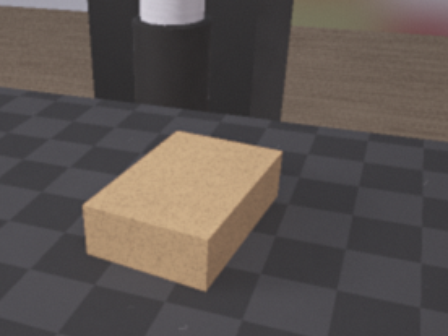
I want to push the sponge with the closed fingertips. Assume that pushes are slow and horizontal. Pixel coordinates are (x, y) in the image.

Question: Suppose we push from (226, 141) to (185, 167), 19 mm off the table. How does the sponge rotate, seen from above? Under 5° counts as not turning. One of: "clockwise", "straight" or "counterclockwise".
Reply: counterclockwise
